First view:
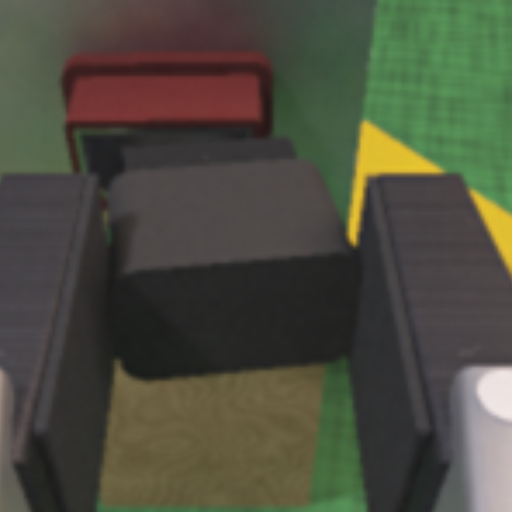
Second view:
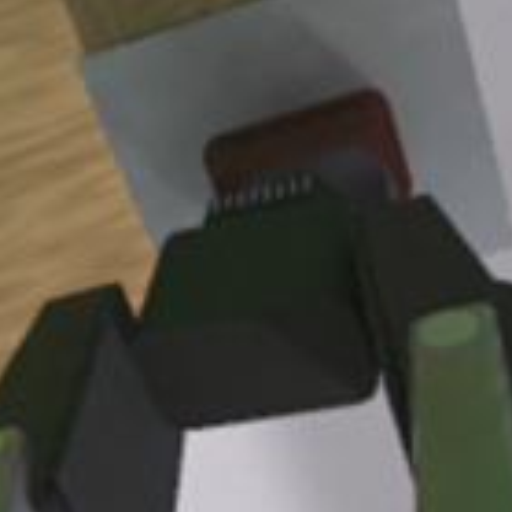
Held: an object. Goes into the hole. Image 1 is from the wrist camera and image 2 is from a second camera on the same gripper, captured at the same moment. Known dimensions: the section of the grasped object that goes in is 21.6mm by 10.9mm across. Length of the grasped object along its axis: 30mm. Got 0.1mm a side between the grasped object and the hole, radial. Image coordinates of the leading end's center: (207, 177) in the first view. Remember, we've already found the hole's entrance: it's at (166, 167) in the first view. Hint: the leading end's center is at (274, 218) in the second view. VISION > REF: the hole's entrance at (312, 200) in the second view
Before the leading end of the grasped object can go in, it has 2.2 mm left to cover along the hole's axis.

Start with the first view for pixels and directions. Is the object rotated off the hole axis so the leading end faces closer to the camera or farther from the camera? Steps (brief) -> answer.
Leading end at (207, 177)
20 mm back along its center line: (227, 265)
If it were straight, that would be at (204, 283)
The difference has a component of 17.7 px closer to the camera
At about 6.2 px/mm, that's 17.7 / 6.2 = 2.9 mm
Its tail end leans asin(2.9 / 20) = 8° that way, so its leading end points farther from the camera
So: farther
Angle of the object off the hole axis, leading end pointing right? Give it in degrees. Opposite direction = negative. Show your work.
Leading end at (207, 177)
20 mm back along its center line: (227, 265)
If it were straight, that would be at (204, 283)
The difference has a component of 20.8 px right
At about 8.63 px/mm, that's 20.8 / 8.63 = 2.4 mm
Its tail end leans asin(2.4 / 20) = 7° that way, so its leading end points left
So: -7
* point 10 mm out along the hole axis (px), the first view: (161, 215)
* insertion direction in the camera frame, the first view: [0.00, -0.74, 0.67]
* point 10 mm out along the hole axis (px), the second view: (316, 230)
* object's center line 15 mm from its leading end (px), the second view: (264, 284)
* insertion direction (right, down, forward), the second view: [0.01, -0.36, 0.93]
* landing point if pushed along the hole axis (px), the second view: (273, 211)
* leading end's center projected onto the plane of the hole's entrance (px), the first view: (208, 167)
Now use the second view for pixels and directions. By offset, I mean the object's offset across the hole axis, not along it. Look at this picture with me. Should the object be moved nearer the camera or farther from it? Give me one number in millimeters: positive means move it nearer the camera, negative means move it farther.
+1.3 mm
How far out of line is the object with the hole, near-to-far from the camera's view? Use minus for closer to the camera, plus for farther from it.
+1.3 mm
